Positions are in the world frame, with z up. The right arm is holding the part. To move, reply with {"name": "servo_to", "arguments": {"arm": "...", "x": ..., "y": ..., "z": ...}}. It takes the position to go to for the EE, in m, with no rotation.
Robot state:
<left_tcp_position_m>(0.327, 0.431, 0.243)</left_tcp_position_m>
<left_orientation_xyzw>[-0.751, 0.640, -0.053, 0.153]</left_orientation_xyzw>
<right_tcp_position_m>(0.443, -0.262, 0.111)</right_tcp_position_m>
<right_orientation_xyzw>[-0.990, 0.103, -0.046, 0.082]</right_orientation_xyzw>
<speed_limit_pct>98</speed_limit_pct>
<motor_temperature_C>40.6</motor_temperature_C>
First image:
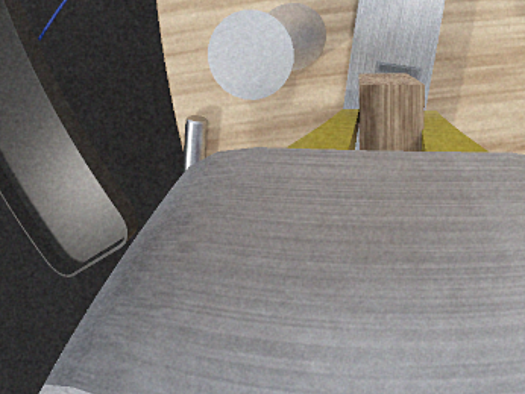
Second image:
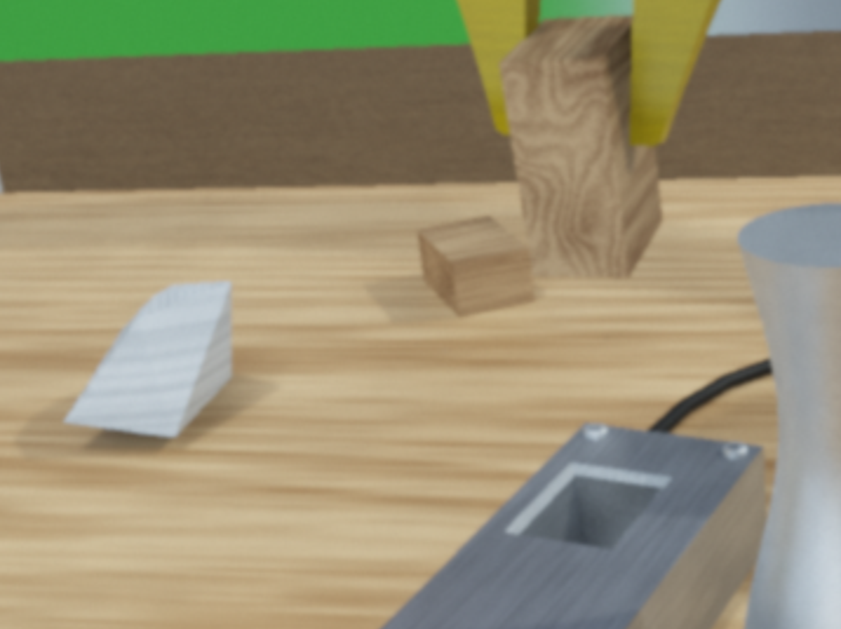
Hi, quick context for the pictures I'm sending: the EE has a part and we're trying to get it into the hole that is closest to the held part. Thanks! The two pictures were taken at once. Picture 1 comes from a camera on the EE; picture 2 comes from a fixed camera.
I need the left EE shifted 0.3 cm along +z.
{"name": "servo_to", "arguments": {"arm": "left", "x": 0.327, "y": 0.431, "z": 0.246}}
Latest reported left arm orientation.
[-0.751, 0.640, -0.053, 0.153]
